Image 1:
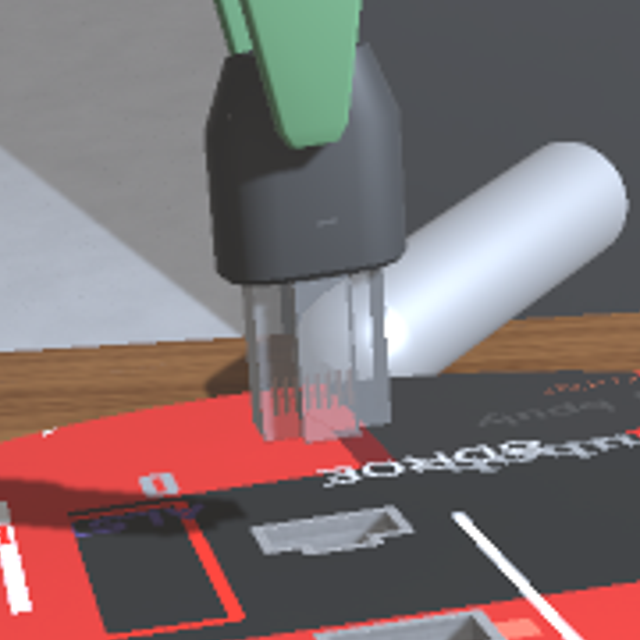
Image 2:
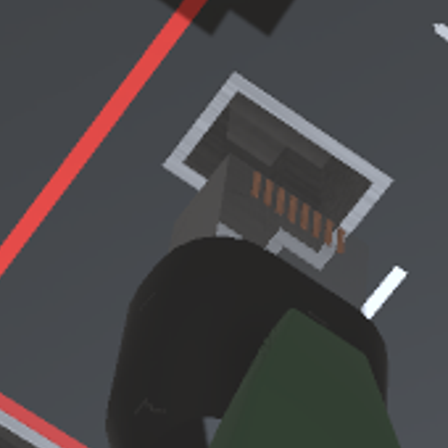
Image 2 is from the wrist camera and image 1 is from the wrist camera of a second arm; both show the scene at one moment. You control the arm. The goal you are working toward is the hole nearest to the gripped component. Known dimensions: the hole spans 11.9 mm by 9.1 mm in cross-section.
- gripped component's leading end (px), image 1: (321, 424)
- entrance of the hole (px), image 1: (330, 529)
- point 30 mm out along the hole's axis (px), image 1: (304, 210)
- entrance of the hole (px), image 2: (278, 172)
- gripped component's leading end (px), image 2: (271, 232)
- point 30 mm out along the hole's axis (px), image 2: (261, 368)
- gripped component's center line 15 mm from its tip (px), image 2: (258, 340)
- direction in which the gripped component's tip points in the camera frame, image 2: [0.04, -0.51, 0.86]
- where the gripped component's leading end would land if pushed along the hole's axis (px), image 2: (277, 171)
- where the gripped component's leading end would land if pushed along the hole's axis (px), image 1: (329, 530)
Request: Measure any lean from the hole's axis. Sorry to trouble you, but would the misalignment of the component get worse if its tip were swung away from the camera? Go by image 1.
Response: Yes
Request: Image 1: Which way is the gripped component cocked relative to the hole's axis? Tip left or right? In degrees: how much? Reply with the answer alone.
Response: left, 1°
